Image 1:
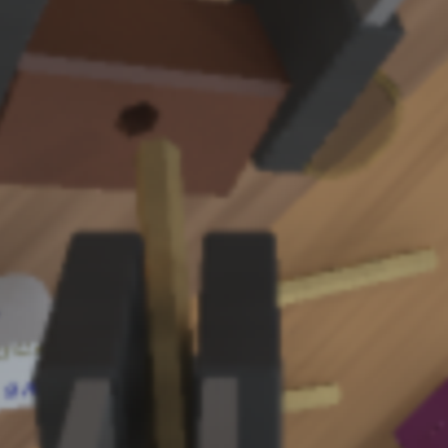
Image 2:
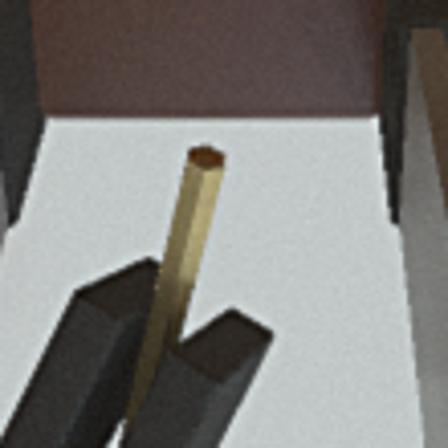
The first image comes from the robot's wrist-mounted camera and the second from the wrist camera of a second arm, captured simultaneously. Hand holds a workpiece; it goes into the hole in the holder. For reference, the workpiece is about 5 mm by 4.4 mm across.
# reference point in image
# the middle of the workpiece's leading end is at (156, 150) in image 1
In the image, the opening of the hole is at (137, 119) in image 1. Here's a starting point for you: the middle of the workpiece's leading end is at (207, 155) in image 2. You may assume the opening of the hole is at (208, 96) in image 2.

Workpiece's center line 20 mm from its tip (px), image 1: (165, 292)
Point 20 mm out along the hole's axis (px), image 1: (189, 249)
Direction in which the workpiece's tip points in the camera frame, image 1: [-0.09, -0.80, 0.59]
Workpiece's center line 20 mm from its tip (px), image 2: (173, 291)
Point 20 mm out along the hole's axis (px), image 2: (212, 250)
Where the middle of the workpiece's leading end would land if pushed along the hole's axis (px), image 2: (206, 102)
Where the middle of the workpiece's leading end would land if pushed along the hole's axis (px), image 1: (140, 110)
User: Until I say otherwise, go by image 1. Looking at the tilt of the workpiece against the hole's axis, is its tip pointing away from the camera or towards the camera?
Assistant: Away
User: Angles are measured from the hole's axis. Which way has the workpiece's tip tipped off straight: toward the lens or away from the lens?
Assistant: Away from the lens, by 4°.
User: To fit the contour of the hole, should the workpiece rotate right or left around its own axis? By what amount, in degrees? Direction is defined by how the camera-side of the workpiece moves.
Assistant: Can't tell exactly from this view: probably between 6 degrees left and 23 degrees right. A closer look or another angle would help.
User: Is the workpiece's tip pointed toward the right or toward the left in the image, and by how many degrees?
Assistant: Toward the right, 13°
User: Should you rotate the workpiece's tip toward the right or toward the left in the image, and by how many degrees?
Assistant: Toward the left, 13°
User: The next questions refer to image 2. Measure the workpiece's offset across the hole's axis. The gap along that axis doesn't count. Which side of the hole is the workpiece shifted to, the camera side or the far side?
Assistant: The camera side, 1 mm.
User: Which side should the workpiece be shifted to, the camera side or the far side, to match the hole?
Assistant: The far side, 1 mm.
